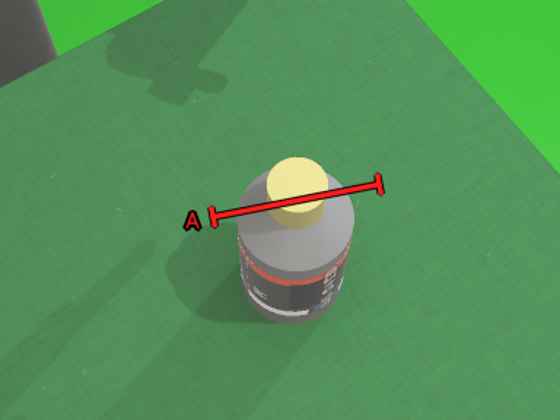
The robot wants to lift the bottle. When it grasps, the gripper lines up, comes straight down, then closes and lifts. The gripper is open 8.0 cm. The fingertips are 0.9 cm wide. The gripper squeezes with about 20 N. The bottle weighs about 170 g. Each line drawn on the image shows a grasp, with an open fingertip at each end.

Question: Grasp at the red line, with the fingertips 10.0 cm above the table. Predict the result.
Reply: It's held firmly, and lifts cleanly.
